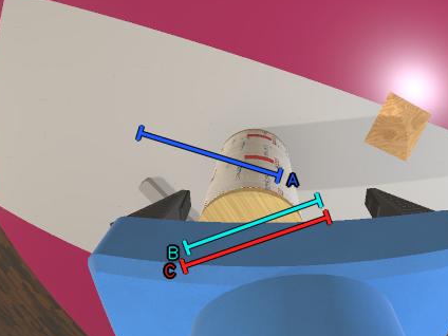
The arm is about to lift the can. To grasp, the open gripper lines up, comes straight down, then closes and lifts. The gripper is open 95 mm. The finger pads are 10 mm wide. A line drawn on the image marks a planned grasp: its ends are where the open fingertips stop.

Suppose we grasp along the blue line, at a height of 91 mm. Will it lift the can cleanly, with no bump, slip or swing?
No.
